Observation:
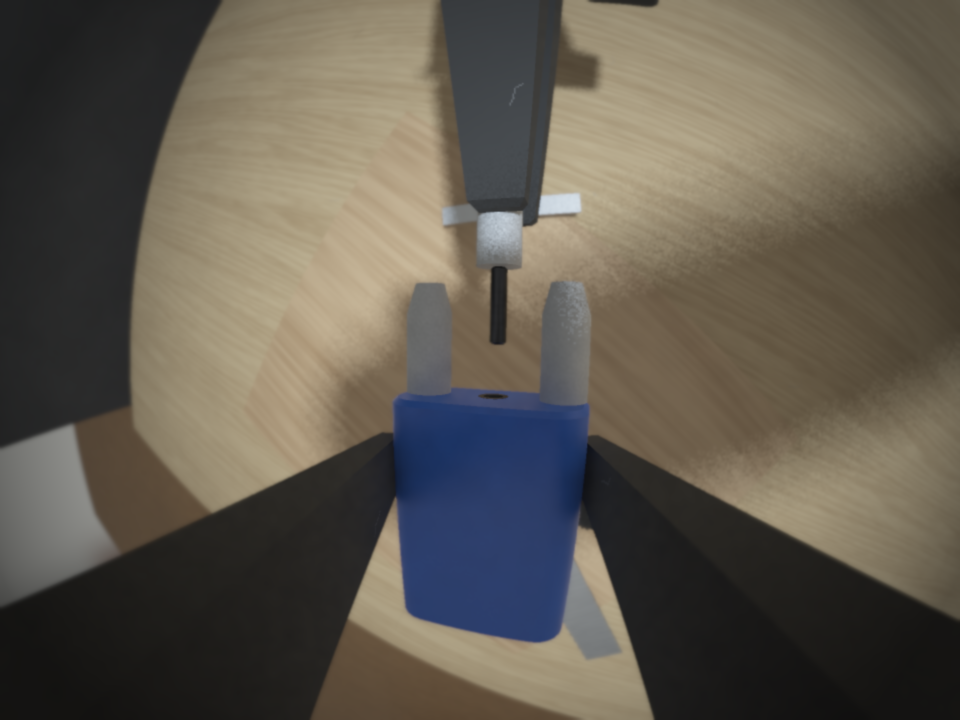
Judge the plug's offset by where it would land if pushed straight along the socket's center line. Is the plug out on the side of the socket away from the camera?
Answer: Yes

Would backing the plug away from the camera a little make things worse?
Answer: Yes

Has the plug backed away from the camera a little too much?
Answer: Yes

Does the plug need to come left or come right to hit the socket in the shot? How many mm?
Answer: Left, 0.7 mm

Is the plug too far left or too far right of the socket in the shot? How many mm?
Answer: Right, 0.7 mm
